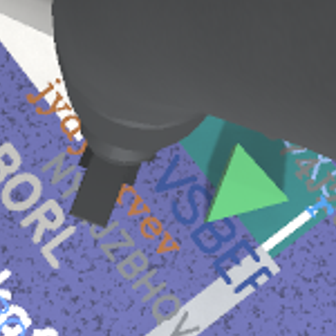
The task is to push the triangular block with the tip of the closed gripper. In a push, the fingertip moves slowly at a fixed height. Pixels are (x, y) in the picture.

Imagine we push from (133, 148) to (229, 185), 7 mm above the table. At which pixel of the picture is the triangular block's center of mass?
(242, 189)

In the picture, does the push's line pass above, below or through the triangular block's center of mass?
Through it

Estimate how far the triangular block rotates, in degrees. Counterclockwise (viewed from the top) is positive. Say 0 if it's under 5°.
0
